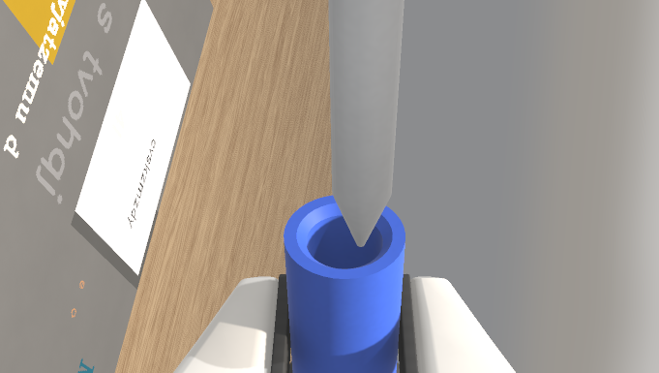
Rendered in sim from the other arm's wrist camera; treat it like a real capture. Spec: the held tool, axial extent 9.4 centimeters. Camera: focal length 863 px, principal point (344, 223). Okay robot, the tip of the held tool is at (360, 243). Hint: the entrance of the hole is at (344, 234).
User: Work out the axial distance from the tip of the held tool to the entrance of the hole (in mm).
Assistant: 5 mm

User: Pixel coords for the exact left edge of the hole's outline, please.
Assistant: (305, 234)

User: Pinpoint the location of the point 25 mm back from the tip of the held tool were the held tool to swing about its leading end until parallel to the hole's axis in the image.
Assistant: (365, 15)

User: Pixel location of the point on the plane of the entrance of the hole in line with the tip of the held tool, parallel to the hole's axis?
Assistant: (360, 275)

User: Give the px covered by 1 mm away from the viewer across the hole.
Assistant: 6.5

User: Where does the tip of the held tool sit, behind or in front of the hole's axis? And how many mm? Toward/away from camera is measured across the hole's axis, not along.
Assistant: In front, 6 mm

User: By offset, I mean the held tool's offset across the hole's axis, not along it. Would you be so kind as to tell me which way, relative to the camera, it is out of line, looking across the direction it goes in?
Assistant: Toward the camera

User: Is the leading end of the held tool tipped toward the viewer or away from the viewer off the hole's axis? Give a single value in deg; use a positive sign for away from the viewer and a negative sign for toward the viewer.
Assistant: +9

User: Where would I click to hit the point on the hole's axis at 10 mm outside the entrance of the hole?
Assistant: (344, 161)

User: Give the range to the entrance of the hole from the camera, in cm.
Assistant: 9.2 cm

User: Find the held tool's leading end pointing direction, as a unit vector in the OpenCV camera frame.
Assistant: [0.00, 0.62, 0.78]

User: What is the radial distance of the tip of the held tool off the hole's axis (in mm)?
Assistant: 6 mm
